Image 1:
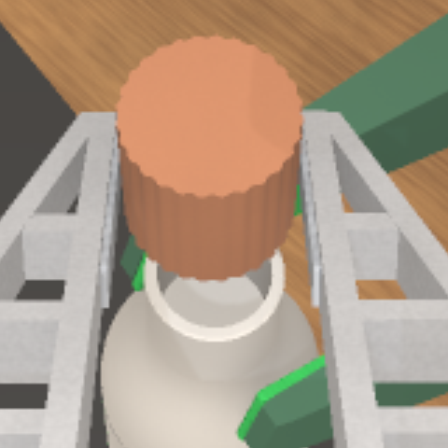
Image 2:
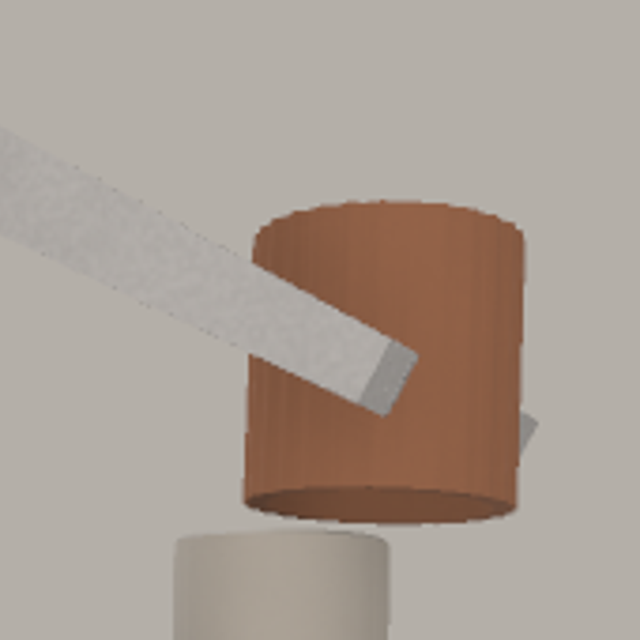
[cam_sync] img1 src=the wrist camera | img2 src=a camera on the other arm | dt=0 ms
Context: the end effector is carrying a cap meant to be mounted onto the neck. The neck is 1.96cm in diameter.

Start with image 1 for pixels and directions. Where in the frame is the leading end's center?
(209, 202)
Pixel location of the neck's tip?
(214, 271)
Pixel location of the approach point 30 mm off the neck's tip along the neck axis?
(218, 169)
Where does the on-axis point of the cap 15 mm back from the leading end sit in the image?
(209, 148)
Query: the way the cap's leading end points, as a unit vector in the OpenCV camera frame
[0.01, 0.63, 0.77]
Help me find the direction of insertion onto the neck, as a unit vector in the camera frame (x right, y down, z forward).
[-0.01, 0.62, 0.79]
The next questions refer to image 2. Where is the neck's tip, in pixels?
(281, 540)
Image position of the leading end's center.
(378, 507)
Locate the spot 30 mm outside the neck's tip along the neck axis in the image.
(284, 217)
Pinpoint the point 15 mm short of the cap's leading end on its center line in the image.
(384, 340)
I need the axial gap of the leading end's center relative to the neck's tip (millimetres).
2.6
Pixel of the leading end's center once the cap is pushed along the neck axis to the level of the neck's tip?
(377, 536)
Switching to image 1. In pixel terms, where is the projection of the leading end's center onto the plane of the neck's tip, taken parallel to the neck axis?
(209, 210)
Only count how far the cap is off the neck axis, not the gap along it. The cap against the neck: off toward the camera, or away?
away
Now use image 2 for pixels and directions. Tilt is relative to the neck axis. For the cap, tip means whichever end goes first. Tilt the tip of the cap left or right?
Right
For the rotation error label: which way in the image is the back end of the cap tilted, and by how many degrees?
Right, 2°
